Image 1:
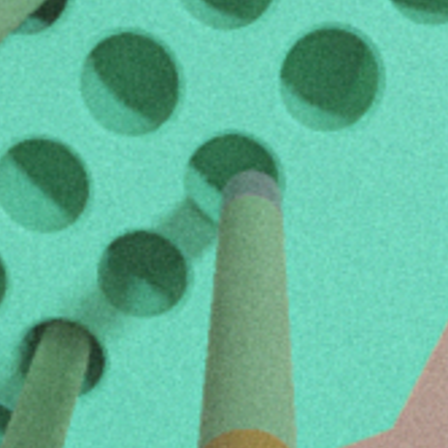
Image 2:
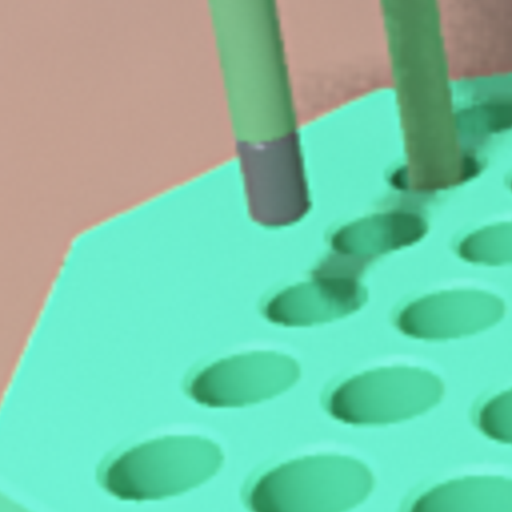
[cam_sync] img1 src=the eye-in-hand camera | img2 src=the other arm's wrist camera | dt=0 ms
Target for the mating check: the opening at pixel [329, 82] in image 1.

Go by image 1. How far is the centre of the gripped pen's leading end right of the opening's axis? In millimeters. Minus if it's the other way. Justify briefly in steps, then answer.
Leading end at (251, 199), opening at (329, 82)
Gap along the axis ≈ 15.5 mm
Pushed straight in, it lands at (250, 172)
Its miss has a component of 76.1 px left
Scale that way ≈ 6.07 px/mm
Offset = 76.1 / 6.07 = 12.5 mm
=> -12.5

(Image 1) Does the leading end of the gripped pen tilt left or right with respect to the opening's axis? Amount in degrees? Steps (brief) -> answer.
Leading end at (251, 199)
50 mm back along its center line: (249, 322)
If it were straight, that would be at (255, 321)
The difference has a component of 6.4 px left
At about 8.46 px/mm, that's 6.4 / 8.46 = 0.8 mm
Its back end leans asin(0.8 / 50) = 1° that way, so its leading end points right
=> right, 1 degree

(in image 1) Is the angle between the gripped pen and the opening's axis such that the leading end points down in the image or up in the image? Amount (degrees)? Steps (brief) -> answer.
Leading end at (251, 199)
50 mm back along its center line: (249, 322)
If it were straight, that would be at (255, 321)
The difference has a component of 0.6 px down in the image
At about 7.88 px/mm, that's 0.6 / 7.88 = 0.1 mm
Its back end leans asin(0.1 / 50) = 0° that way
=> 0 degrees

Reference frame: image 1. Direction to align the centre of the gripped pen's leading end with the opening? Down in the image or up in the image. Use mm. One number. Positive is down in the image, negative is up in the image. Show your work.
Leading end at (251, 199), opening at (329, 82)
Gap along the axis ≈ 15.5 mm
Pushed straight in, it lands at (250, 172)
Its miss has a component of 90.3 px down in the image
Scale that way ≈ 6.2 px/mm
Offset = 90.3 / 6.2 = 14.6 mm
=> -14.6

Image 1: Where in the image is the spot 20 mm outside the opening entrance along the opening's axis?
(338, 109)

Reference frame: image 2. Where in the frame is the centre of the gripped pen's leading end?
(281, 216)

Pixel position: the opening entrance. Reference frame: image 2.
(244, 373)

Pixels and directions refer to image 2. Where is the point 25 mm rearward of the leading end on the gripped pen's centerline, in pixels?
(252, 59)

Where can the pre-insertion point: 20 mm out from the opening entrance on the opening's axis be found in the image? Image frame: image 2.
(217, 250)

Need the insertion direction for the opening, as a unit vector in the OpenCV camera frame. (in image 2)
[0.16, 0.90, 0.42]

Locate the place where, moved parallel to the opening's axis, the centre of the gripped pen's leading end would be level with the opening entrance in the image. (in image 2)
(299, 307)
